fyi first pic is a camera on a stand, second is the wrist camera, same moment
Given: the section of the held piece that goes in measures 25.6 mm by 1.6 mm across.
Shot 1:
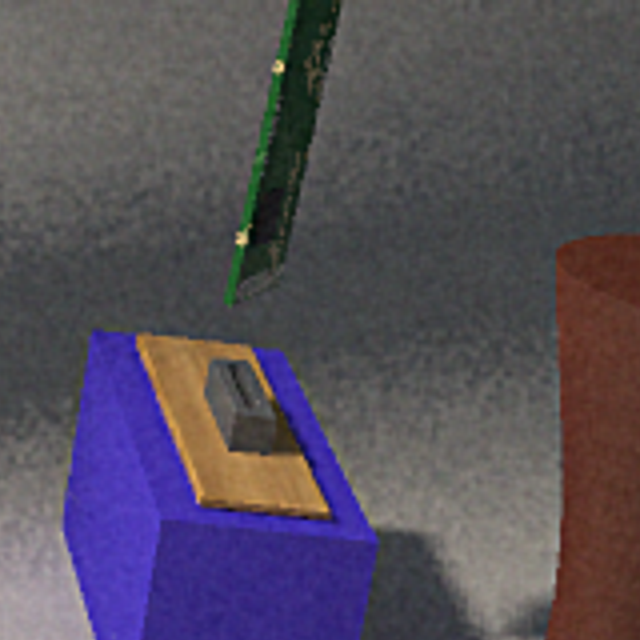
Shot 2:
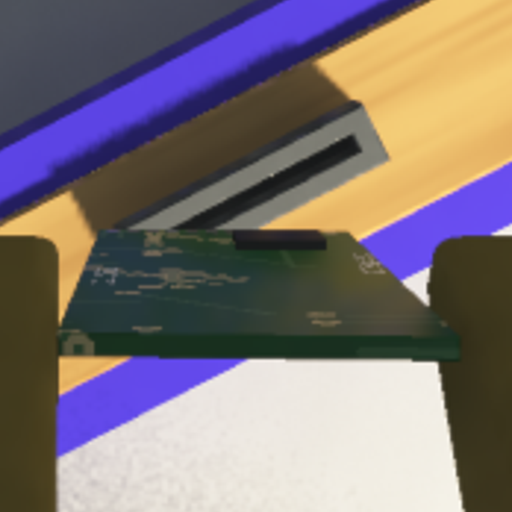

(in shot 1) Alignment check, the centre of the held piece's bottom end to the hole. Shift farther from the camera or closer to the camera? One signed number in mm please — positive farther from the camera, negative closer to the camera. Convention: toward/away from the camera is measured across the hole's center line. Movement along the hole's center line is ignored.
-5

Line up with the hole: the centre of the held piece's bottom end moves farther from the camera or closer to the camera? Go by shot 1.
Closer

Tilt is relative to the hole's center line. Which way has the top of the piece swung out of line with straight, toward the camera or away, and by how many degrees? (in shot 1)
Away from the camera, 3°

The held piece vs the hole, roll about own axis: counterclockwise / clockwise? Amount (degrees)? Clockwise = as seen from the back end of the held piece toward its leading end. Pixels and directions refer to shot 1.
Clockwise, 28°

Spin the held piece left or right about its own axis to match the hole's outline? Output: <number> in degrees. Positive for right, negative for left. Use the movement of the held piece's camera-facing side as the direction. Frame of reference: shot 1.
28

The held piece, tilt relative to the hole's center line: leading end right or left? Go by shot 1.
Left

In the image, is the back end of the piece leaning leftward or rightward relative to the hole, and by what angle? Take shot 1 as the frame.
Rightward, 3°

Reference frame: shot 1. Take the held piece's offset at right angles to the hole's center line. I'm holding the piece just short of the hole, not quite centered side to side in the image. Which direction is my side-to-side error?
Leftward.

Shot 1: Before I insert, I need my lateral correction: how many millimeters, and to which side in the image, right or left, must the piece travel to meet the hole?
1 mm, right

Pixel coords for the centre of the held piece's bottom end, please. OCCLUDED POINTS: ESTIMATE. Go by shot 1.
(251, 294)

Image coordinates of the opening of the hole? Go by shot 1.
(243, 385)

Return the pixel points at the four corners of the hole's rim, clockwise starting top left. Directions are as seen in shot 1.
(226, 362), (238, 363), (260, 410), (247, 408)

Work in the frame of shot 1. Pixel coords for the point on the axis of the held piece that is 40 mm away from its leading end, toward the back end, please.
(302, 62)

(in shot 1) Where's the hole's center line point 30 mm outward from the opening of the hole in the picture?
(273, 214)

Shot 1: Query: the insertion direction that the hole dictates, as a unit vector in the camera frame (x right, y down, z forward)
[-0.14, 0.90, 0.42]

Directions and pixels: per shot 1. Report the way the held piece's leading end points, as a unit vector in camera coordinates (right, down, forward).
[-0.19, 0.91, 0.37]

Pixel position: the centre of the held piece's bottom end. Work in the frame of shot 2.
(222, 237)

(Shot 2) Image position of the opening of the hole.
(252, 196)

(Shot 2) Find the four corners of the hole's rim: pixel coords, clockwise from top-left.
(145, 241), (352, 133), (361, 150), (153, 258)

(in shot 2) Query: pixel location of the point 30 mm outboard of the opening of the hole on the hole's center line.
(288, 230)

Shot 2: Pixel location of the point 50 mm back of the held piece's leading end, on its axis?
(244, 306)

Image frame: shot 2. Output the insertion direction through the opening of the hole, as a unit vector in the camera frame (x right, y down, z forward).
[0.00, -0.12, 0.99]

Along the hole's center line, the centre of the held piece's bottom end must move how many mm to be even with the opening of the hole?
14 mm

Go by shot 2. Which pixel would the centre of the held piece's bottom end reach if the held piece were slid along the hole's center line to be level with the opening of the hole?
(210, 220)

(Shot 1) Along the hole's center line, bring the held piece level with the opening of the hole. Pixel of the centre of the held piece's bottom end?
(237, 376)
